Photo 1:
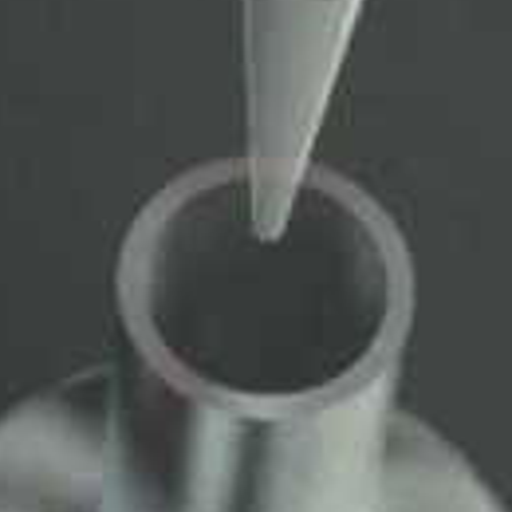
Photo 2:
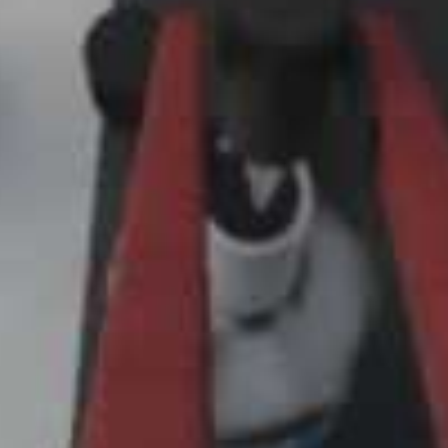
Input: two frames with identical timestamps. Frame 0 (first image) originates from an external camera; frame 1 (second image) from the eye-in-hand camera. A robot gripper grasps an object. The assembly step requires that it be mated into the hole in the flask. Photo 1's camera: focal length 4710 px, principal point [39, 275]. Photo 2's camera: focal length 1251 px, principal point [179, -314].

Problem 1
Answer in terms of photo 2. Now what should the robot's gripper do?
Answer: It's lined up and straight, so push it straight in.
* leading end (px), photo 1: [267, 228]
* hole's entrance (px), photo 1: [266, 285]
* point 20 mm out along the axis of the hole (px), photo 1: [286, 143]
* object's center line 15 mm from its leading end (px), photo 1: [283, 121]
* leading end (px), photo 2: [260, 204]
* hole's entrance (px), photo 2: [252, 191]
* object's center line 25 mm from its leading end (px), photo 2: [266, 156]
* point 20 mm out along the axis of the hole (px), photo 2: [256, 153]
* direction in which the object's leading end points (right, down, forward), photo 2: [0.02, 0.62, 0.79]
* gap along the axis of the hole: 2.5 mm
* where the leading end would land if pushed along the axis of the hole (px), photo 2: [259, 209]
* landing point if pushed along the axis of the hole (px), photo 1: [265, 245]
